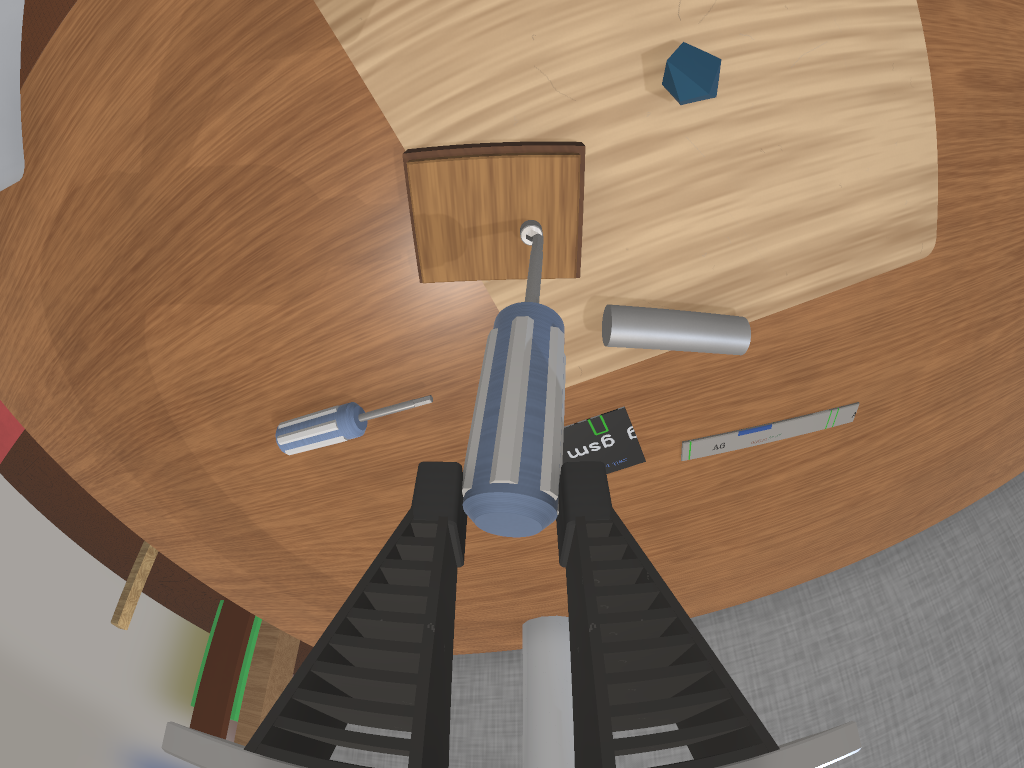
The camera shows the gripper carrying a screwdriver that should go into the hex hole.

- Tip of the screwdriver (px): [538, 238]
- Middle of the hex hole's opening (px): [531, 235]
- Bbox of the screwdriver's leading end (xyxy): [533, 233, 543, 242]
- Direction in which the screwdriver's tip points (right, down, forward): [0.10, -0.78, 0.62]
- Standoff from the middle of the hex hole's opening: 6.1 mm
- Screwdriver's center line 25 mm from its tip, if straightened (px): [542, 266]
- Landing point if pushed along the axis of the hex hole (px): [537, 232]
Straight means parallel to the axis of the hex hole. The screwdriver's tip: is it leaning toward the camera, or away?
toward
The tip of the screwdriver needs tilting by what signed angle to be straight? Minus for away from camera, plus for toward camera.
-10.1°
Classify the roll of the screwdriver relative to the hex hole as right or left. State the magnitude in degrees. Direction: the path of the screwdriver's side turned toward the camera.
Right, 1.8 degrees
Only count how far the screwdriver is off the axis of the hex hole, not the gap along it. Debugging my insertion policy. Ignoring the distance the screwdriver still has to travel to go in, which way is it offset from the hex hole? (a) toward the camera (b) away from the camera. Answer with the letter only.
a
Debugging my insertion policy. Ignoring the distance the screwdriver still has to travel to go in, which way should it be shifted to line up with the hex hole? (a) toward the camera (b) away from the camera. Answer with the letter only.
b
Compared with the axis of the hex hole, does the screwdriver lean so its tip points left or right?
Right
